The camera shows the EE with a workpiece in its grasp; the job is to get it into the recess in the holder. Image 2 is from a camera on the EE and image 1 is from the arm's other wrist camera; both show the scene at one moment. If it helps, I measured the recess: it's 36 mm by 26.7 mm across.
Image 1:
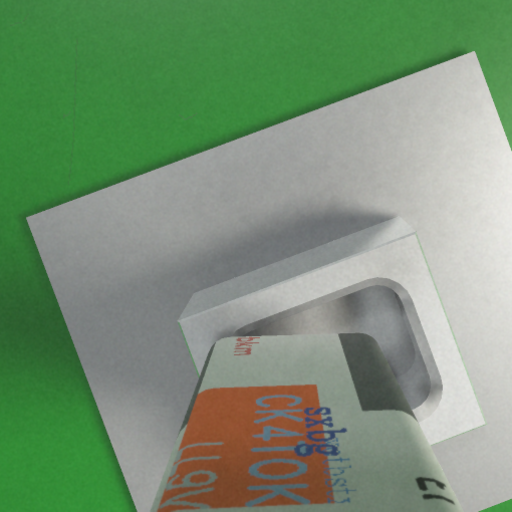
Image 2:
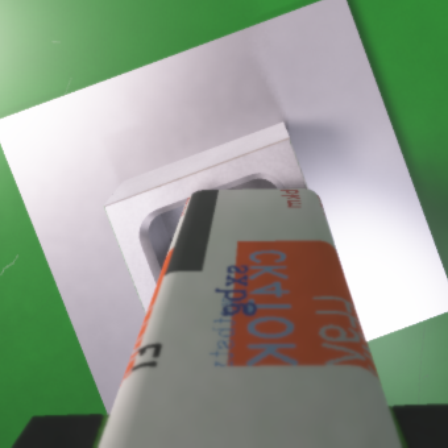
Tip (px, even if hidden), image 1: x=295, y=397
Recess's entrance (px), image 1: x=333, y=373
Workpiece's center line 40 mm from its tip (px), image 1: x=301, y=494
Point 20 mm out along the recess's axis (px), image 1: x=339, y=414
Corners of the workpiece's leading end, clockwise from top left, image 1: x=211, y=340, x=376, y=335, x=379, y=454, x=213, y=461
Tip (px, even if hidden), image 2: x=254, y=236
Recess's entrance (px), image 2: x=224, y=246
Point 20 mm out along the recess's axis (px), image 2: x=221, y=282
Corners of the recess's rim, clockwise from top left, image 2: x=140, y=223, x=272, y=174, x=307, y=270, x=177, y=318
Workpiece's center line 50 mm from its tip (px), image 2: x=252, y=364
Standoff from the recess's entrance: 3 mm
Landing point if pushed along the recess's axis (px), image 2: x=254, y=232
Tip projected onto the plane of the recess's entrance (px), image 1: x=295, y=392
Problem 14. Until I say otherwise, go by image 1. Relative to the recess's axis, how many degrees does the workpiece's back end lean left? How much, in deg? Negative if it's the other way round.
-1
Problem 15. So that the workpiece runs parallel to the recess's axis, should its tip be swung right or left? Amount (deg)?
Right, 1°
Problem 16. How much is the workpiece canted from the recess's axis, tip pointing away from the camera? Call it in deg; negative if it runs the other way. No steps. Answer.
+3
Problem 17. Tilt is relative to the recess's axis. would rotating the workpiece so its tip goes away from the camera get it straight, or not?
no
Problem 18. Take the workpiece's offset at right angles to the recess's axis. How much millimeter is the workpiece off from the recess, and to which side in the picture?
8 mm to the left
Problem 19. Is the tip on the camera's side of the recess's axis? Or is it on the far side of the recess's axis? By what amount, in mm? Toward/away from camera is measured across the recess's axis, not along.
Far side, 3 mm
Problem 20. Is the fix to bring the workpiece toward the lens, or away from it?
Toward the lens, 3 mm.
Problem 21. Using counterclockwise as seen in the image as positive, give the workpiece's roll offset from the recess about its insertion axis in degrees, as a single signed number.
-19
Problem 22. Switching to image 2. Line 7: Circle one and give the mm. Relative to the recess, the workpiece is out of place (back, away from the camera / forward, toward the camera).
Forward, toward the camera, 4 mm
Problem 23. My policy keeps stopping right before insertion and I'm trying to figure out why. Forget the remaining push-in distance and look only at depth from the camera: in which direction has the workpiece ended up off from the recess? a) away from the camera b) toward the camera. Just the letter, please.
b
